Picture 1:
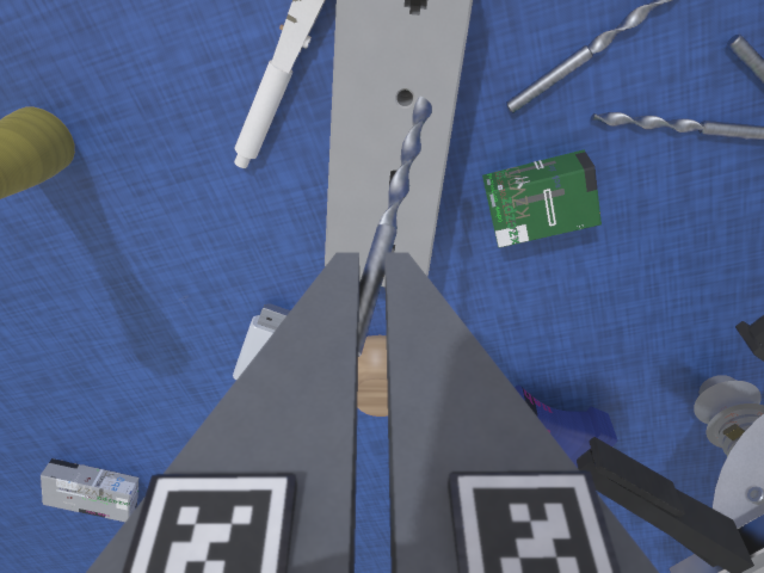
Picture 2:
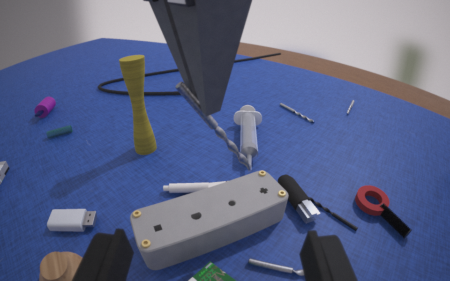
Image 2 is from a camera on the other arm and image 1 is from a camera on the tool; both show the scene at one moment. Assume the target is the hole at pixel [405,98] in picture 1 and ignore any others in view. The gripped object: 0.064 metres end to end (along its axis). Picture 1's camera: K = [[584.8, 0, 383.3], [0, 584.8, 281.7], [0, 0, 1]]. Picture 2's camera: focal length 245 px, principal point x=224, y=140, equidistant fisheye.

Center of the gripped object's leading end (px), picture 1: x=425, y=102
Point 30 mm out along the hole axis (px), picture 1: x=401, y=133
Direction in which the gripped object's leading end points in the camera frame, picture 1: [0.26, -0.88, 0.39]
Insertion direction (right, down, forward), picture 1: [0.06, -0.55, 0.84]
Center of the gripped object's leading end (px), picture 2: x=249, y=167
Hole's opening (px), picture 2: x=231, y=202
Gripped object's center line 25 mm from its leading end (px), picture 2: x=225, y=139
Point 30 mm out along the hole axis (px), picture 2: x=233, y=167
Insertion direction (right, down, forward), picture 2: [-0.01, 0.85, 0.53]
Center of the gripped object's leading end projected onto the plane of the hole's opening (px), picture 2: x=246, y=203
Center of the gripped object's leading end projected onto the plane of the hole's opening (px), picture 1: x=425, y=70

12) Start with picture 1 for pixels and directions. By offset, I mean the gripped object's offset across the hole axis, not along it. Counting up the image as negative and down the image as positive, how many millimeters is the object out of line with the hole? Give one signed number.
-7.8 mm

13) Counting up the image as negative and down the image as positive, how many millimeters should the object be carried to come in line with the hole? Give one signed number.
+7.8 mm

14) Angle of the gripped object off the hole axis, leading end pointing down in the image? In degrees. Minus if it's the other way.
-32
